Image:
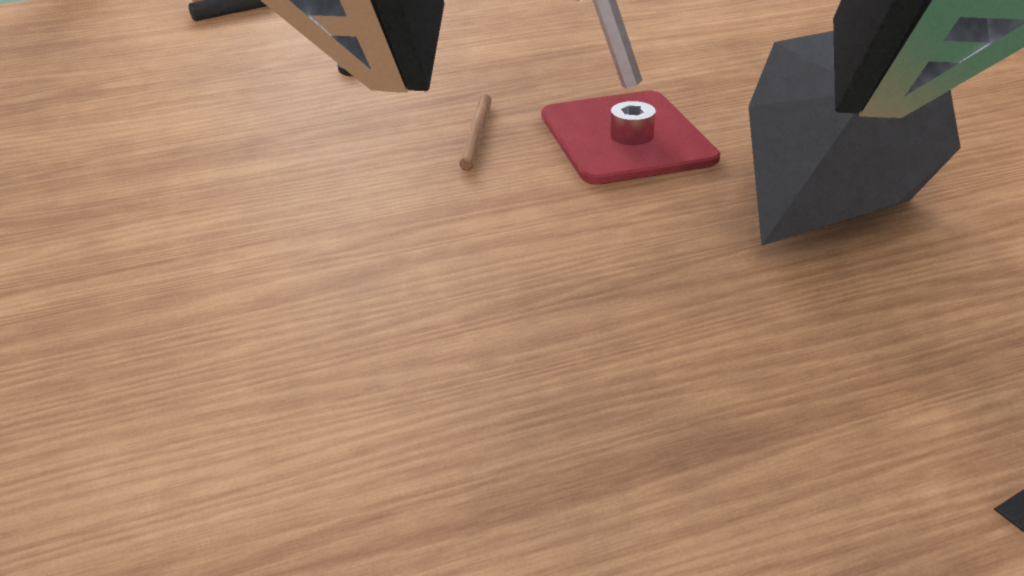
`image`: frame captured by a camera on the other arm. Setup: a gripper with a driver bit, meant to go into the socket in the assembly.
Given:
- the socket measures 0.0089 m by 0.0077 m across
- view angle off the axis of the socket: 66 degrees
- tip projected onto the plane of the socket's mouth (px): (631, 110)
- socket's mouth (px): (633, 110)
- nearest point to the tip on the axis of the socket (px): (634, 84)

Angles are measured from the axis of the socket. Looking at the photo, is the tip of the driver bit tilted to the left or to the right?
To the right.

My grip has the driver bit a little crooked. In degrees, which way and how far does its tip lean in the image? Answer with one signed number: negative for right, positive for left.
-21°
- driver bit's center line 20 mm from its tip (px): (615, 34)
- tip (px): (632, 84)

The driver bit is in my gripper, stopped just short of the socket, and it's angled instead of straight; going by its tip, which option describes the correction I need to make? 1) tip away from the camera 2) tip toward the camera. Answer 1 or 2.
1

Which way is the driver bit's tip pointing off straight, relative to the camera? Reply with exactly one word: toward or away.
toward

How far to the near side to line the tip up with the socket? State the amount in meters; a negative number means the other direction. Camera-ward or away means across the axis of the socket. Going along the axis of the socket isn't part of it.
0.000
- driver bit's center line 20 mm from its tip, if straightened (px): (635, 32)
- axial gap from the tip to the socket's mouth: 0.011 m
